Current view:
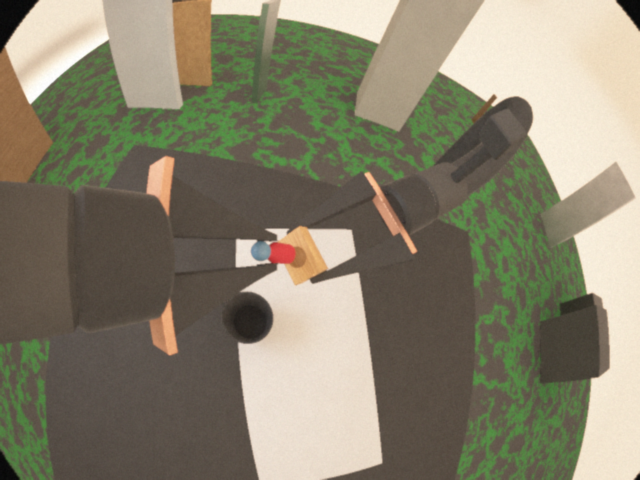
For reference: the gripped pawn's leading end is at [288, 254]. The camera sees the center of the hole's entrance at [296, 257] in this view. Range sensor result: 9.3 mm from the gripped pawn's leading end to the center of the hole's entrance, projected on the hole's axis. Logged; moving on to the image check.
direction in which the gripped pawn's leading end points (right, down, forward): [0.51, 0.07, 0.86]
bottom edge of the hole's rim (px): [297, 268]

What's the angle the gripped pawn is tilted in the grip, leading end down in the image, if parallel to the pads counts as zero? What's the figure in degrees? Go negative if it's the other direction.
+5

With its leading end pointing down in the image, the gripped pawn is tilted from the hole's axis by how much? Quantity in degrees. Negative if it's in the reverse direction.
+6

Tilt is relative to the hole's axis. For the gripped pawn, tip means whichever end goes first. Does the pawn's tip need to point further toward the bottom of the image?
No
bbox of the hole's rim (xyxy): [287, 246, 306, 268]
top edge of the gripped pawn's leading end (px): [287, 244]
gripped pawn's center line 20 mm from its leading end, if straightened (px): [275, 254]

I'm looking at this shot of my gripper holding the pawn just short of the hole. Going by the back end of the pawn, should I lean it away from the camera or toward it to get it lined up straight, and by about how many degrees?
Toward the camera, 10°

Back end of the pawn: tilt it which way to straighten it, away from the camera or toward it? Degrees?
Toward the camera, 10°
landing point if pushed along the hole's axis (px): [293, 253]

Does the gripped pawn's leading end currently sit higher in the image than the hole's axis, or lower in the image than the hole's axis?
higher

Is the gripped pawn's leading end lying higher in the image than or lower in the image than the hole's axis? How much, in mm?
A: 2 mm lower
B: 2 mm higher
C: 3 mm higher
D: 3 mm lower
C

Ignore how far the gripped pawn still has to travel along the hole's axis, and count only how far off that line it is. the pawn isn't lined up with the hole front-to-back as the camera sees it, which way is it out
back, away from the camera

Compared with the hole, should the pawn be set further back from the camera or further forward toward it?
Further forward
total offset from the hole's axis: 5 mm
